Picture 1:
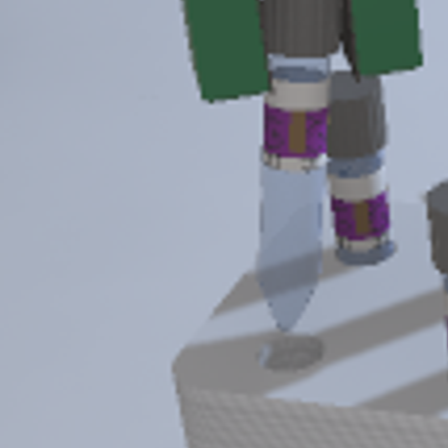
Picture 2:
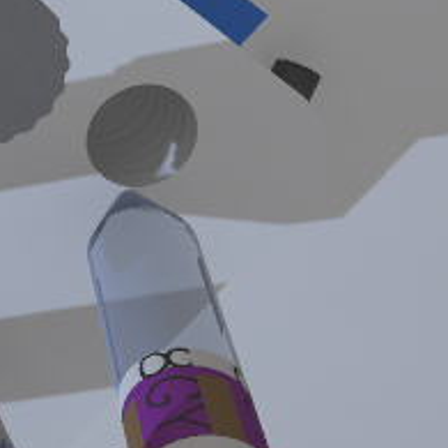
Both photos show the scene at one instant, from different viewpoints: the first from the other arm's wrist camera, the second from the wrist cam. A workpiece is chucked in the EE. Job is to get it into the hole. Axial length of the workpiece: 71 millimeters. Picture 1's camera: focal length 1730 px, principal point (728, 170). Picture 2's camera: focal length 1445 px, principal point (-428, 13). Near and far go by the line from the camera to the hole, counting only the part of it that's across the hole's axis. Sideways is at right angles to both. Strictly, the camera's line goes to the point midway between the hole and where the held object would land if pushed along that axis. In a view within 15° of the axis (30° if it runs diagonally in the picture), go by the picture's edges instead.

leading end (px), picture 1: (285, 328)
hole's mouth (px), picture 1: (291, 352)
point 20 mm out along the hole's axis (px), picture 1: (278, 265)
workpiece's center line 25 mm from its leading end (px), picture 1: (291, 210)
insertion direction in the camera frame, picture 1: [0.00, 0.88, 0.48]
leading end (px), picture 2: (128, 200)
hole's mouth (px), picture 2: (141, 136)
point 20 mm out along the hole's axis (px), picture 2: (215, 212)
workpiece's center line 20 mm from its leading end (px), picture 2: (157, 304)
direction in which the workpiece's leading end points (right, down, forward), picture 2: [0.19, -0.42, 0.89]
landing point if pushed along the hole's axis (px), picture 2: (127, 199)
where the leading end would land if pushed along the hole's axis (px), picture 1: (286, 331)
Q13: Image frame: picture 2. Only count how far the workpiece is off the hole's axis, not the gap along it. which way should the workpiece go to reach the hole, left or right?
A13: right
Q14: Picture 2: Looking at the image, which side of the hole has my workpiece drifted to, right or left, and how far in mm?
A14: Left, 6.0 mm
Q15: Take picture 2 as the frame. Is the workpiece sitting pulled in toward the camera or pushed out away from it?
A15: Pushed out away from the camera, 5.2 mm.
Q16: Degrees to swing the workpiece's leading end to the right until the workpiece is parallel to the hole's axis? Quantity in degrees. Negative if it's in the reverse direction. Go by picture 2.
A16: -13
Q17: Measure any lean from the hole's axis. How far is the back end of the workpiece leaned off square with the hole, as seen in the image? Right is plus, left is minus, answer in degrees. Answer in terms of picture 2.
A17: -13°
